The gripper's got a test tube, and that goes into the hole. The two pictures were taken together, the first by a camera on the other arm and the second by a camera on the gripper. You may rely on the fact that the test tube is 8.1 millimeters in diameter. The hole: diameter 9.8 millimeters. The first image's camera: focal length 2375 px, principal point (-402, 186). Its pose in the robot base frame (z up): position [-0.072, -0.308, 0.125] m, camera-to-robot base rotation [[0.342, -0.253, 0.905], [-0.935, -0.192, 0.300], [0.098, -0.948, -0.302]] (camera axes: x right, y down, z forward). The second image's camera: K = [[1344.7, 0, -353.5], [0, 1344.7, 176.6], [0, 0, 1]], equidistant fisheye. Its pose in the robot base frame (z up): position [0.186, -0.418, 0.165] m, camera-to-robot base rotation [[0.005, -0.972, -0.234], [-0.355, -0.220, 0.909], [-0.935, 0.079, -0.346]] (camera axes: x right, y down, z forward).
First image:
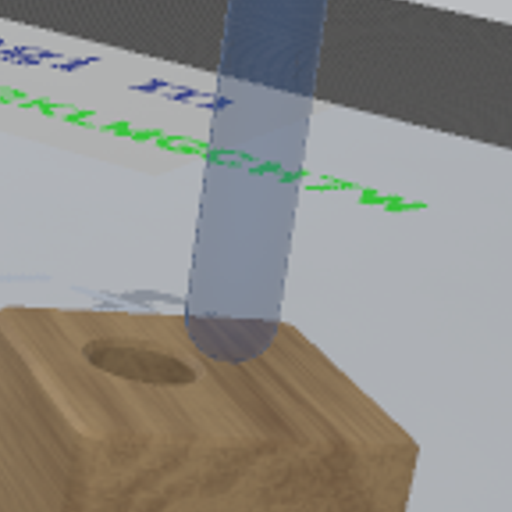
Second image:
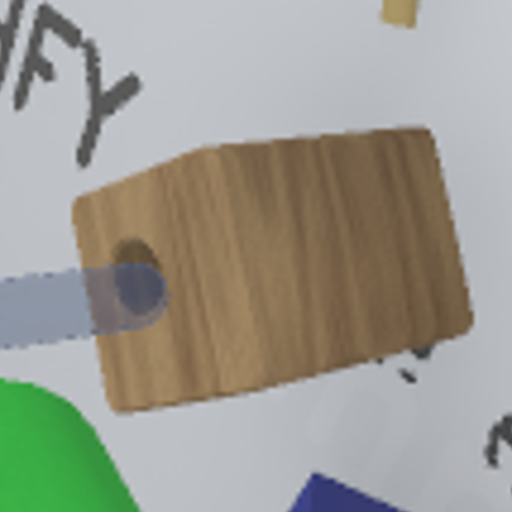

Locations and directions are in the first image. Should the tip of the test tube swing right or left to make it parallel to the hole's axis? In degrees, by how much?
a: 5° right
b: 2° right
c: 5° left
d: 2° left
d

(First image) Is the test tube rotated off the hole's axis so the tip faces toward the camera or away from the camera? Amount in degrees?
0°

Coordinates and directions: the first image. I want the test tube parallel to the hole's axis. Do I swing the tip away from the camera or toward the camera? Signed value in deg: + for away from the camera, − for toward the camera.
0
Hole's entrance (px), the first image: (143, 360)
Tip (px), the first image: (225, 359)
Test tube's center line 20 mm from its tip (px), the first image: (256, 143)
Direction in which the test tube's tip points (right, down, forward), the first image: [-0.06, 0.96, 0.28]
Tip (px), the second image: (160, 292)
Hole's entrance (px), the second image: (133, 279)
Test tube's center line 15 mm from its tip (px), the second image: (65, 305)
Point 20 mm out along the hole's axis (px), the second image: (10, 298)
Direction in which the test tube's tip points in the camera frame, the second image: [0.95, -0.06, 0.31]
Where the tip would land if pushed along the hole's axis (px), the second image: (169, 290)
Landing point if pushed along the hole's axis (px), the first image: (222, 375)

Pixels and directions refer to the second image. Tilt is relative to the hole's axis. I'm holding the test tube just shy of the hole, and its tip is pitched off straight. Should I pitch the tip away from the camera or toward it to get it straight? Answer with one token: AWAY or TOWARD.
AWAY
